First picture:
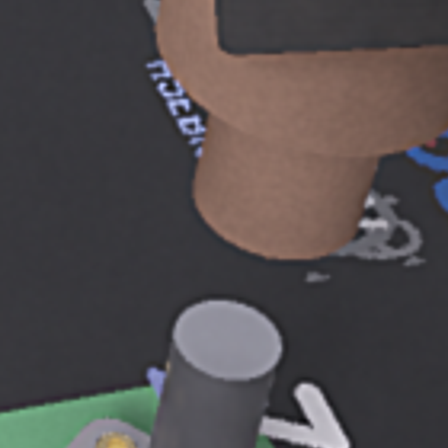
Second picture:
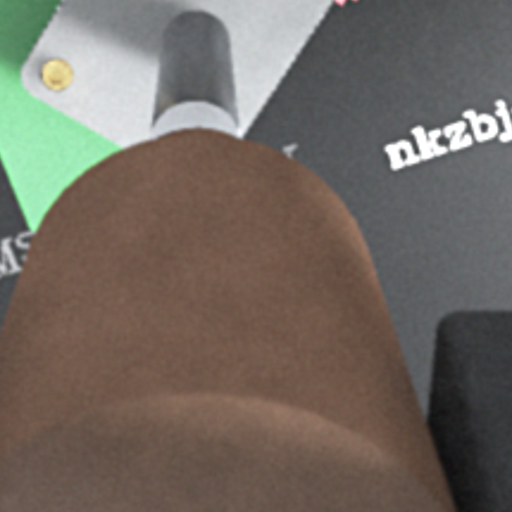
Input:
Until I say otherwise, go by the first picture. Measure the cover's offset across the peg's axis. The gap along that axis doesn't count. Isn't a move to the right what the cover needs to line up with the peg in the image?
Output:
No

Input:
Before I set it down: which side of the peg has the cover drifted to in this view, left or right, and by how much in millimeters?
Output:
Right, 1.5 millimeters

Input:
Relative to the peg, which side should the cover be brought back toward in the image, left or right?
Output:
Left
